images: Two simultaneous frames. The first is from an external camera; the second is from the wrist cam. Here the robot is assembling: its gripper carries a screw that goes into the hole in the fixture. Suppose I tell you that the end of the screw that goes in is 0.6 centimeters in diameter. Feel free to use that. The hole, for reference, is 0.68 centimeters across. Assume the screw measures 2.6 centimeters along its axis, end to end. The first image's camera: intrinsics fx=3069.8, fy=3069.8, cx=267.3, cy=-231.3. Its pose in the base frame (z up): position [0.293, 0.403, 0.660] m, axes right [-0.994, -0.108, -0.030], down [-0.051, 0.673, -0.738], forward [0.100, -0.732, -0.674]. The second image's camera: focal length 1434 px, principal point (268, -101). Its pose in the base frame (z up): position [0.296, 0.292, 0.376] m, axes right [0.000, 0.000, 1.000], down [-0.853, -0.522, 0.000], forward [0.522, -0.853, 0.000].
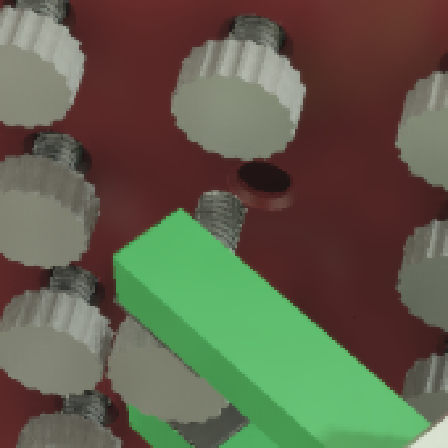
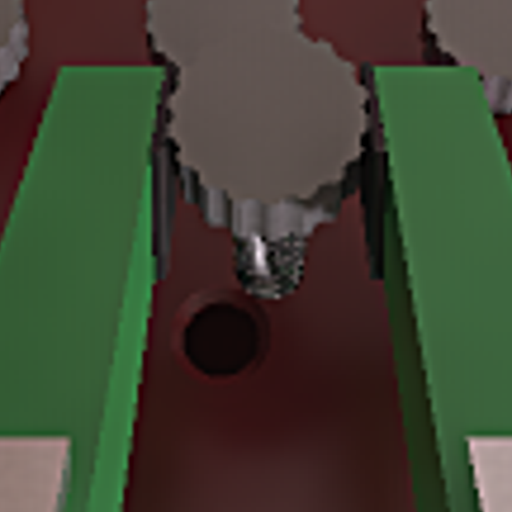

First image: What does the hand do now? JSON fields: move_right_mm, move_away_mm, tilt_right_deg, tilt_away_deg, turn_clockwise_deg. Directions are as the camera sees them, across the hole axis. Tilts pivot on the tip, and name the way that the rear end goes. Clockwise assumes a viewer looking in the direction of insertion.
{"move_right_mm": 3.9, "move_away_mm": 3.6, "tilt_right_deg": 1, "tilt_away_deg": 0, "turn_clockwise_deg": 0}
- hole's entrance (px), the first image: (262, 186)
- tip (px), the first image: (222, 205)
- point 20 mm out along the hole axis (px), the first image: (225, 316)
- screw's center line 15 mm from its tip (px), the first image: (192, 305)
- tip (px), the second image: (269, 267)
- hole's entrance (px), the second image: (220, 335)
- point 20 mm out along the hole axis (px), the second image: (213, 238)
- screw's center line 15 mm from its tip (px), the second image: (268, 186)
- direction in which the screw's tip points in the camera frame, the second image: [0.01, 0.62, 0.78]
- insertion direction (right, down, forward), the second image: [0.00, 0.61, 0.79]
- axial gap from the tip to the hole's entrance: 7.3 mm
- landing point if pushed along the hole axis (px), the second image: (269, 301)
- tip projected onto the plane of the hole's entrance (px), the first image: (236, 159)
